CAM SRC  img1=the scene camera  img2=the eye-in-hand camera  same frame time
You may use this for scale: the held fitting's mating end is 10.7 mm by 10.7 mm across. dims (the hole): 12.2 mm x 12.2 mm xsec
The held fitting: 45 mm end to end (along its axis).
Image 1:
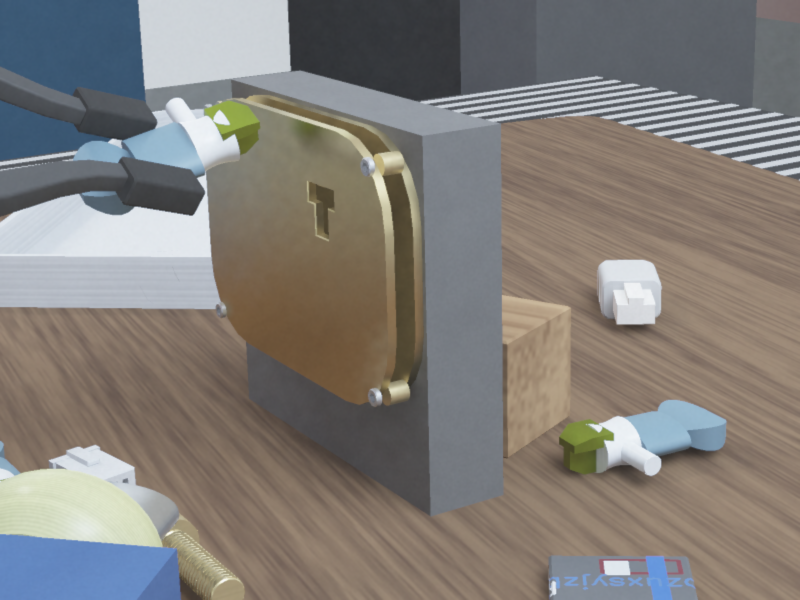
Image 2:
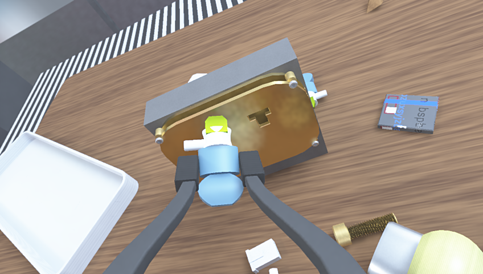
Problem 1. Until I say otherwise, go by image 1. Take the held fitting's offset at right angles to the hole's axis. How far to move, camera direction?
14.9 mm toward the camera.

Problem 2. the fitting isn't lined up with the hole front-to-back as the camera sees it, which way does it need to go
forward, toward the camera

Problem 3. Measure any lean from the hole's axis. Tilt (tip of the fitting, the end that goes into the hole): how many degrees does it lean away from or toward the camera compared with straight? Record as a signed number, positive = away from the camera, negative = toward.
-10.7°

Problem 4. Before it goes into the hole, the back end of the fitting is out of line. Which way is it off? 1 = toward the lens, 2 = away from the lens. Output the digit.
2

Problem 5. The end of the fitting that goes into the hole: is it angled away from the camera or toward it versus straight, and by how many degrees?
Toward the camera, 10.7°

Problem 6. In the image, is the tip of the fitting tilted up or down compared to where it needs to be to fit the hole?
up

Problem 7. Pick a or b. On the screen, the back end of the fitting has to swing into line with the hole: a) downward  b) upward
b

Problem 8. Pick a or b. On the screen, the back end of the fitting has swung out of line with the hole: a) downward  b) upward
a

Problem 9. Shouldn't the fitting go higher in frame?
No
